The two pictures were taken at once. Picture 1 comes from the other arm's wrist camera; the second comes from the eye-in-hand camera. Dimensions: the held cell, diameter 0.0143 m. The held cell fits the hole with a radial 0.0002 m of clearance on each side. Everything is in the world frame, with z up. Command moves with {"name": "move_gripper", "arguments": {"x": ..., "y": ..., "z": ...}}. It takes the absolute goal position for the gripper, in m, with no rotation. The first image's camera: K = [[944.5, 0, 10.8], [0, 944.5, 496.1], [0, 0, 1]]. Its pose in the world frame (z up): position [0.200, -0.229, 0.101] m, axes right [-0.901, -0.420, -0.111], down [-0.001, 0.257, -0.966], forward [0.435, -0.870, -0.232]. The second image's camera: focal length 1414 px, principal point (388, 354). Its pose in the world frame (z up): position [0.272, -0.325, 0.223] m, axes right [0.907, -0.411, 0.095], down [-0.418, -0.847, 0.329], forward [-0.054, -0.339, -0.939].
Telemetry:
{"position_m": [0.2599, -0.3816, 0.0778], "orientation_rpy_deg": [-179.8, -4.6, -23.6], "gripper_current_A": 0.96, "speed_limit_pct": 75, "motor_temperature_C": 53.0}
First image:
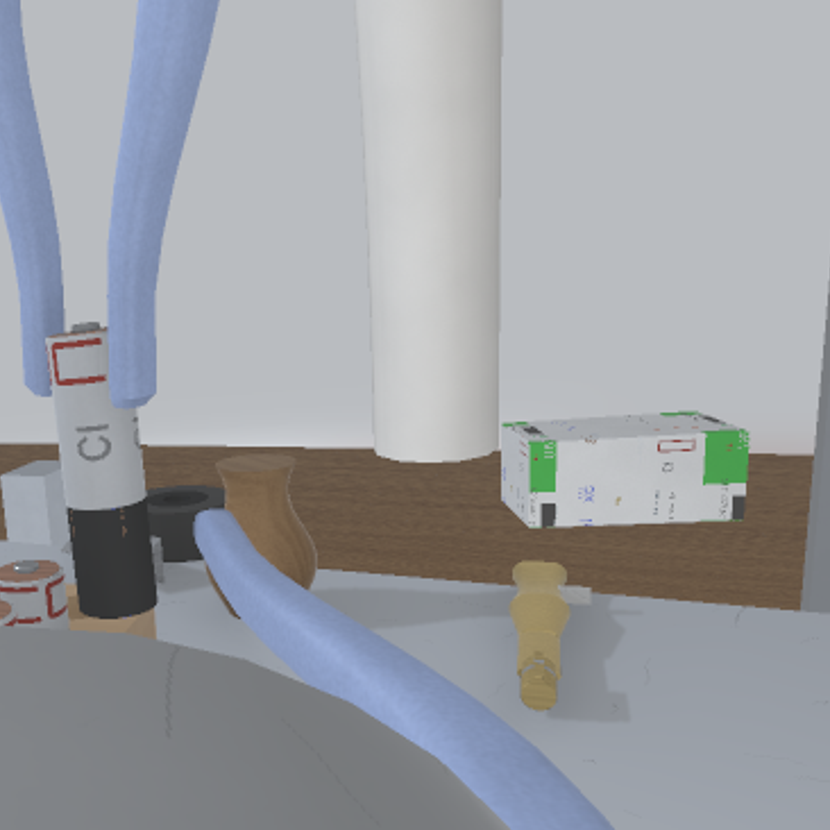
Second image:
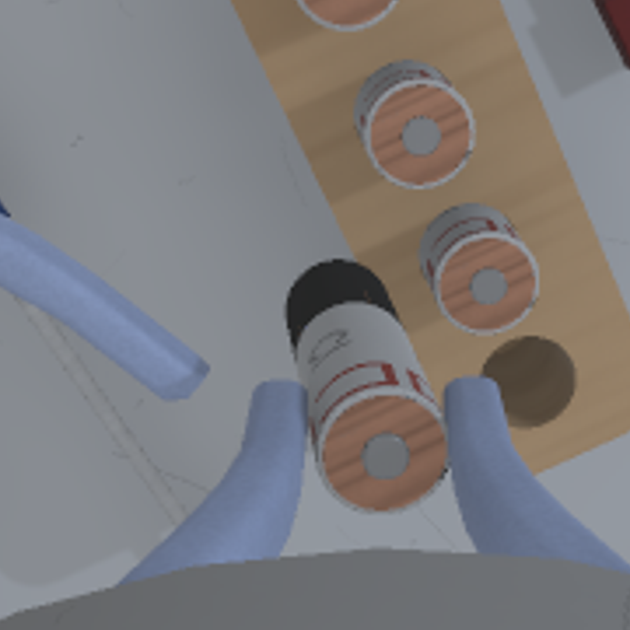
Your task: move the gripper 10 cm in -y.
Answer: {"name": "move_gripper", "arguments": {"x": 0.2599, "y": -0.4816, "z": 0.0778}}
